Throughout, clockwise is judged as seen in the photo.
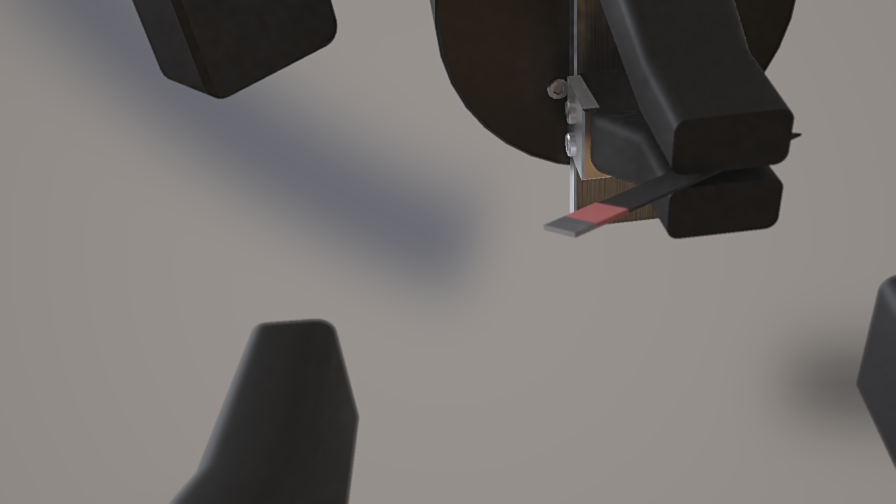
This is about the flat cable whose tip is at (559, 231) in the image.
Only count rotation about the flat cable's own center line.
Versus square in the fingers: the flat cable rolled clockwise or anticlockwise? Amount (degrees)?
18° anticlockwise
